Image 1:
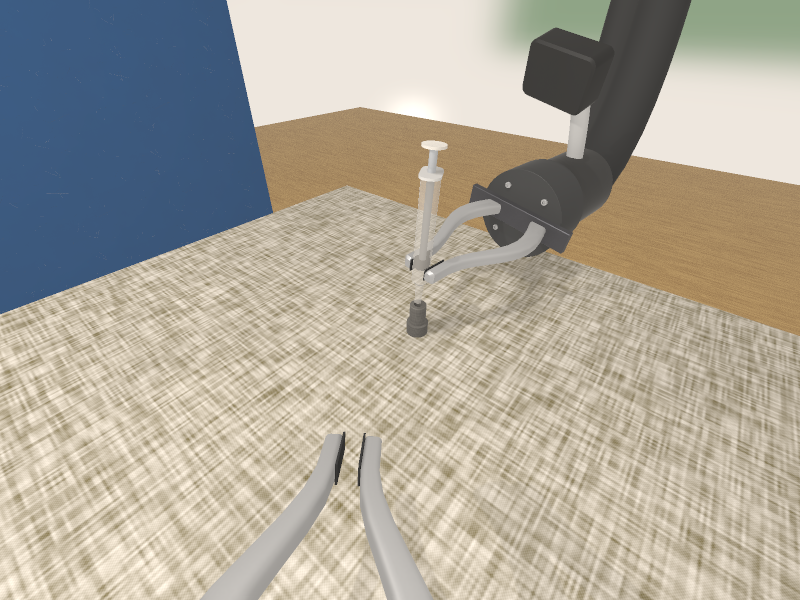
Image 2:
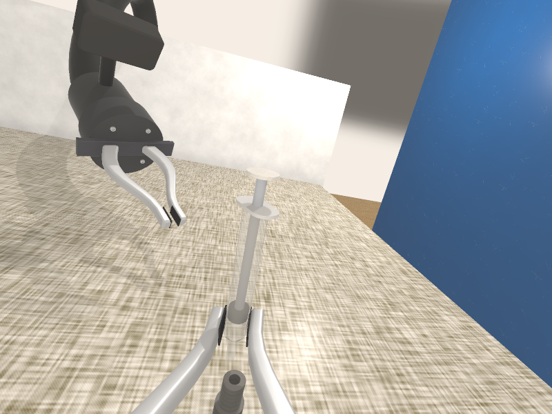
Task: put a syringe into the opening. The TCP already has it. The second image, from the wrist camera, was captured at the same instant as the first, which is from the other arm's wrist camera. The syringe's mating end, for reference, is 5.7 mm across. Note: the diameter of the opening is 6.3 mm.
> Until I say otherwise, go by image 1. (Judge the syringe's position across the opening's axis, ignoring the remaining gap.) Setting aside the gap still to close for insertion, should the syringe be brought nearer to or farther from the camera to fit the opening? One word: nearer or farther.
farther

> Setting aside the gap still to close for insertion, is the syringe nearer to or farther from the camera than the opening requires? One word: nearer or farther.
nearer

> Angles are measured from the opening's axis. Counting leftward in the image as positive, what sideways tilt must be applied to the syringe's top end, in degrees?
3°

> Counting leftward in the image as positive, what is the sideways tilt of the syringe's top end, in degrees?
-3°

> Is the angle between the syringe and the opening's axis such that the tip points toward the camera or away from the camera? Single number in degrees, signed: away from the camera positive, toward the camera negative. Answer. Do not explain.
-1
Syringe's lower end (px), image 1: (417, 301)
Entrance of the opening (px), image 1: (418, 304)
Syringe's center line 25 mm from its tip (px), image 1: (420, 272)
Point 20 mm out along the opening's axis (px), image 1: (419, 282)
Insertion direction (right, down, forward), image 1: [-0.02, 0.79, 0.61]
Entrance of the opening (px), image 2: (234, 379)
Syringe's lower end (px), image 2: (230, 358)
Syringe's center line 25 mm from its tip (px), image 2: (236, 323)
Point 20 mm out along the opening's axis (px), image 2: (241, 350)
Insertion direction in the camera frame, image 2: [-0.21, 0.93, 0.30]
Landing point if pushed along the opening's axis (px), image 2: (227, 368)
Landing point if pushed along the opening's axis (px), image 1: (417, 310)
